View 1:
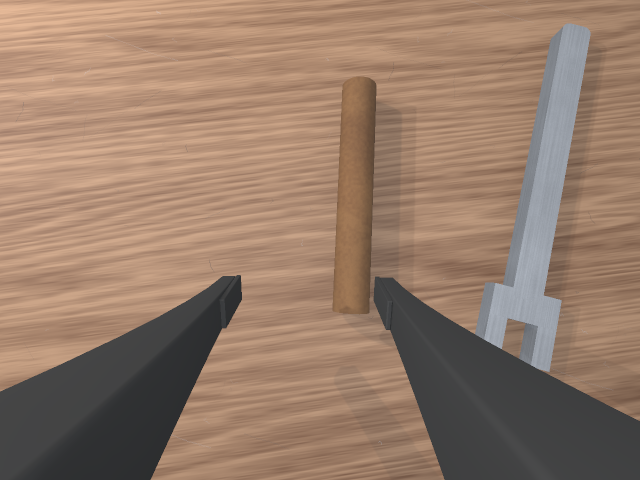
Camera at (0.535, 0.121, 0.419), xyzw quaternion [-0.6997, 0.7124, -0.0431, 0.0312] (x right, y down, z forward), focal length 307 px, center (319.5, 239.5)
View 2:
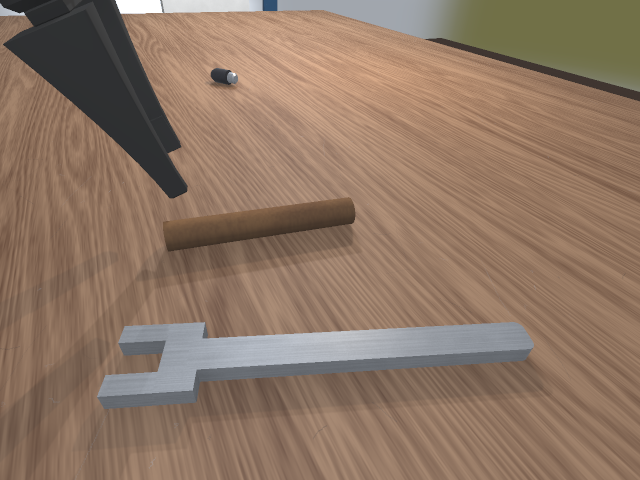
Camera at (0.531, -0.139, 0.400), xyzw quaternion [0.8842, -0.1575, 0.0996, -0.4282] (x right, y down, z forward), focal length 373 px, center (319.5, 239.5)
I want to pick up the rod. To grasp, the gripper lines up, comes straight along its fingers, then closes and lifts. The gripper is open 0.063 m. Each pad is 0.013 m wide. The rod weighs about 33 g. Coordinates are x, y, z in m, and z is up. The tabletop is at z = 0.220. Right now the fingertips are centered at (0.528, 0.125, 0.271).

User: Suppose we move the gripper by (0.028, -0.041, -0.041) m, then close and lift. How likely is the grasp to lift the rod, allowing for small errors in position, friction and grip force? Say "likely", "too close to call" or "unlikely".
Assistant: likely

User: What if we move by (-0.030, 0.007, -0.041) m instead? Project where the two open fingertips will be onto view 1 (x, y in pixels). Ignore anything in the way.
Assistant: (245, 335) and (350, 336)

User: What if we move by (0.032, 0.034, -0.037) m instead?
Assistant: (200, 231) and (304, 232)

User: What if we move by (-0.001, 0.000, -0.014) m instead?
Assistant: (248, 288) and (368, 289)

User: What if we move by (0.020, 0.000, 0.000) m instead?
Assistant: (242, 245) and (372, 246)

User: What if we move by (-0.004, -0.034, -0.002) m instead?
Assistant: (313, 294) and (444, 295)

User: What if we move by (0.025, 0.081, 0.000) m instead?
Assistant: (73, 237) and (205, 238)

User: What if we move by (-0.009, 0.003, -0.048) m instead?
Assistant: (255, 297) and (355, 298)
